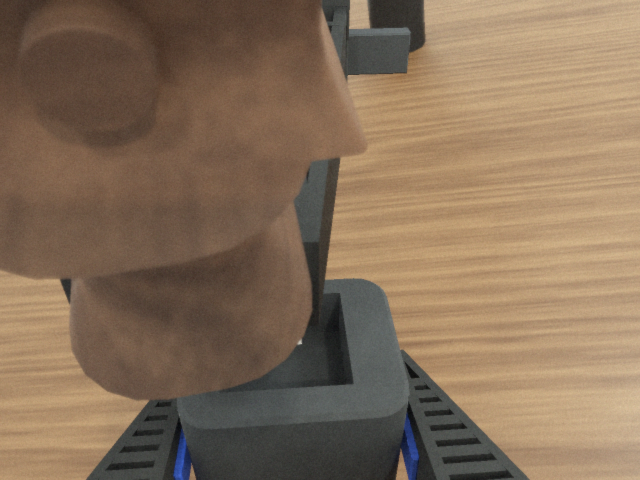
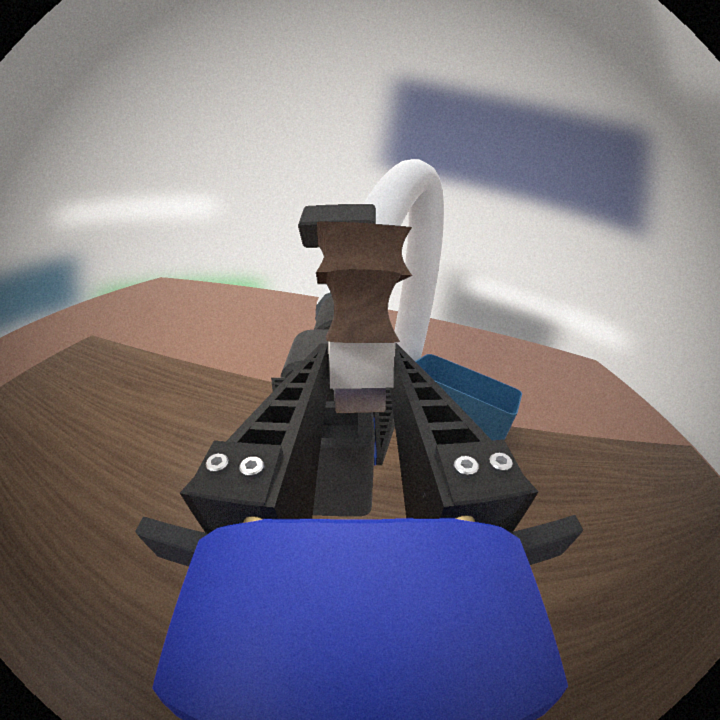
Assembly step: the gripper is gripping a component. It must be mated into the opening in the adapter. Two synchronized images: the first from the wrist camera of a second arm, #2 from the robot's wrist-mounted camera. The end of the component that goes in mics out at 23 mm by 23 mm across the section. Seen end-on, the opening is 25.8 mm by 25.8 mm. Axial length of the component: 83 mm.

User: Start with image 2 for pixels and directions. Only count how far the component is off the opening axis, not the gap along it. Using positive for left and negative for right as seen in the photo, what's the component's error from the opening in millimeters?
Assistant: -12.8 mm
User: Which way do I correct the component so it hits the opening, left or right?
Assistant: left
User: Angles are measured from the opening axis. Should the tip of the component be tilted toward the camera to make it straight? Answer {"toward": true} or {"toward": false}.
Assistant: {"toward": false}
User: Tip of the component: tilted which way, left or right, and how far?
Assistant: 2° to the left
